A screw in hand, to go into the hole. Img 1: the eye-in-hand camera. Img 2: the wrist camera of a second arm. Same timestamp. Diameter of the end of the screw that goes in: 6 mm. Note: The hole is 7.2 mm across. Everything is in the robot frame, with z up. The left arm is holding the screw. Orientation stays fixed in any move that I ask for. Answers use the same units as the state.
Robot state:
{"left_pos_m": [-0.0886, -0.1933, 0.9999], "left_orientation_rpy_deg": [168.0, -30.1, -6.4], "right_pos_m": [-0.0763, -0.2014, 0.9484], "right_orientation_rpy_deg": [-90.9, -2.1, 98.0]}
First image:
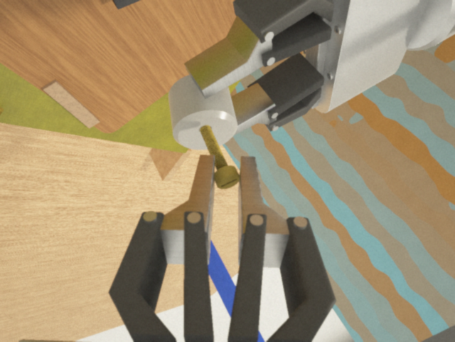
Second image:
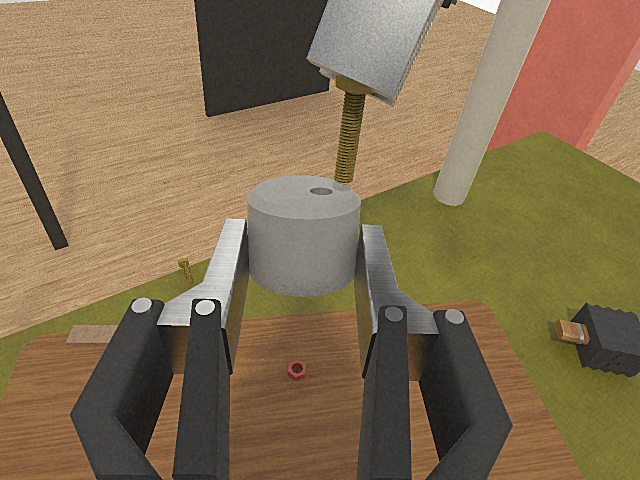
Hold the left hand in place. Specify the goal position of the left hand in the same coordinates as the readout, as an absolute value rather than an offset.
[-0.0886, -0.1933, 0.9999]
